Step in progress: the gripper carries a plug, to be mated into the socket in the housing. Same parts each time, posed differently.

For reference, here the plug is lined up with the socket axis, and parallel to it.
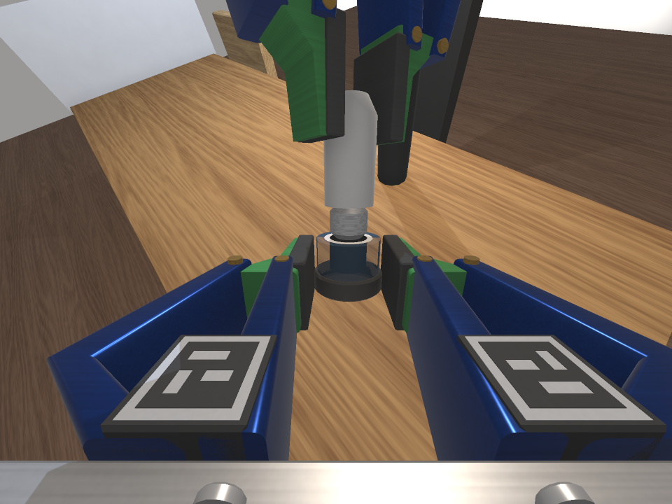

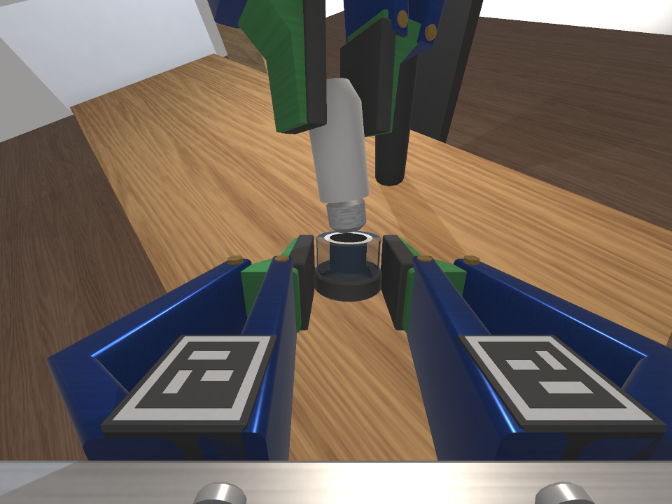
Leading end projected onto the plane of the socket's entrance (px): (348, 237)
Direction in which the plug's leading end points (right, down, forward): [0.14, 0.92, 0.36]

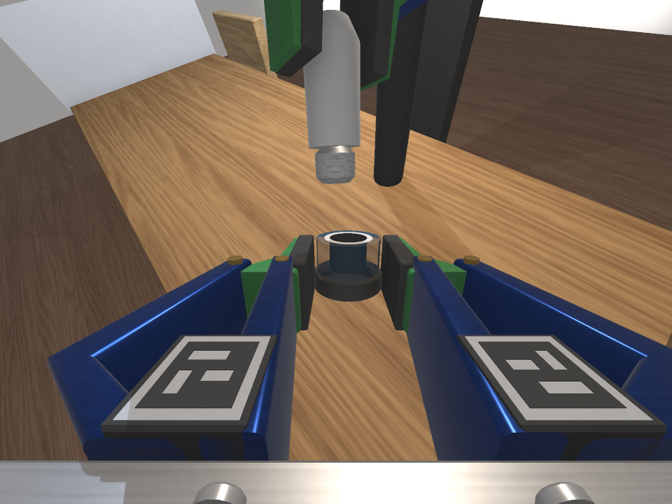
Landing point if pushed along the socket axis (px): (335, 236)
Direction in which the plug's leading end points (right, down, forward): [0.04, 0.94, 0.33]

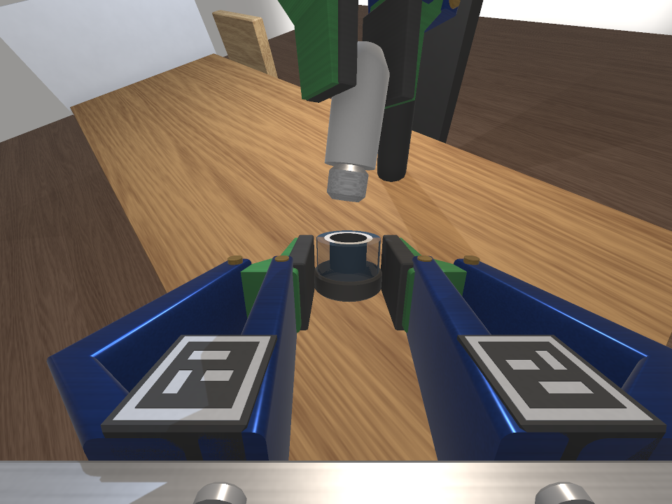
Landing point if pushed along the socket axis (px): (344, 237)
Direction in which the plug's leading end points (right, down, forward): [-0.13, 0.97, 0.23]

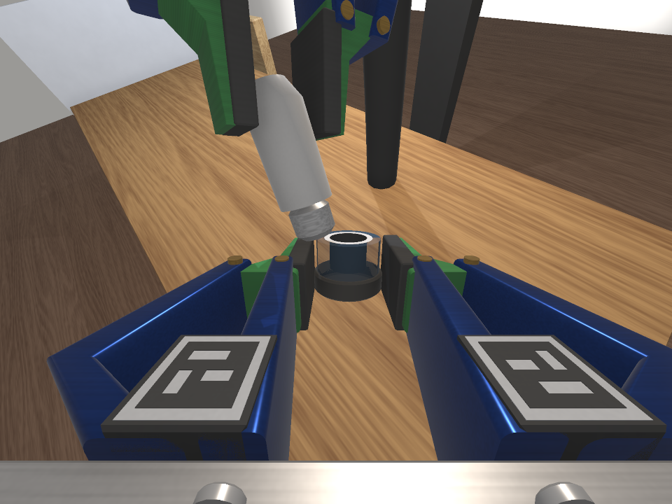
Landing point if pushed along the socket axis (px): (317, 243)
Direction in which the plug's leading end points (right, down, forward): [0.29, 0.89, 0.35]
